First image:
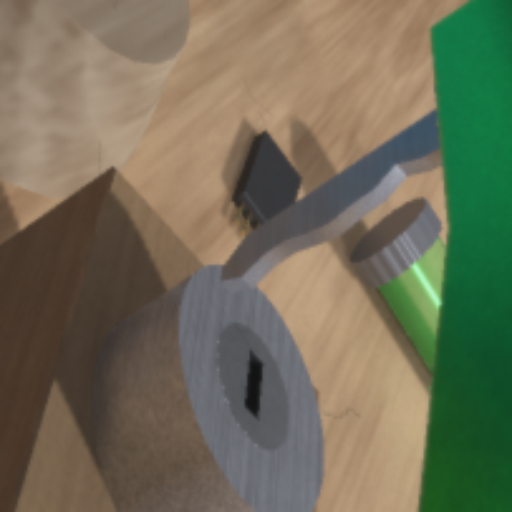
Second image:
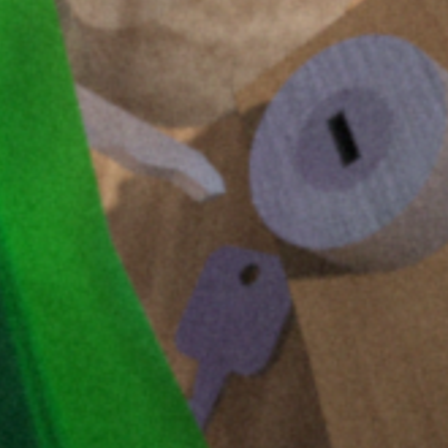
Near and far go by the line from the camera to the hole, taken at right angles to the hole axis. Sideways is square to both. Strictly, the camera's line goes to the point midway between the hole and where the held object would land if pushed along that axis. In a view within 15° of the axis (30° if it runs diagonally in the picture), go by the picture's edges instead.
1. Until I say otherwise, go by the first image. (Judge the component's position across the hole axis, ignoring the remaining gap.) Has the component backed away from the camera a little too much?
No
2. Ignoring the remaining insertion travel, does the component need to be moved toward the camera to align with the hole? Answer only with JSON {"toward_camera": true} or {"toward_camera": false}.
{"toward_camera": false}
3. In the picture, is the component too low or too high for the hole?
It's too high in the picture.
